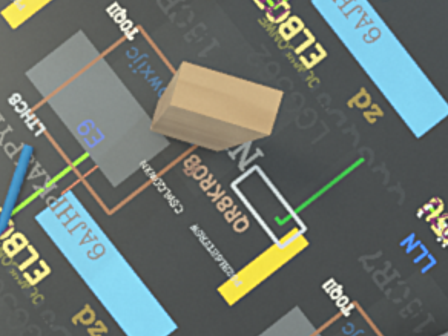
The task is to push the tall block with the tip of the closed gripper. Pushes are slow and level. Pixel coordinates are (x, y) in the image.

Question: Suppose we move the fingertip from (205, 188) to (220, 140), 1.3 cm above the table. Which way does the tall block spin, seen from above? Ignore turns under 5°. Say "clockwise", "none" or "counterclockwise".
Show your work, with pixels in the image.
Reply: In the image, it goes mostly up.
The center of mass is at (203, 114). Projected to the push's height, it's at (191, 123).
The push's line passes right of the center of mass.
Pushing up, right of the center of mass, turns it counterclockwise.
Answer: counterclockwise
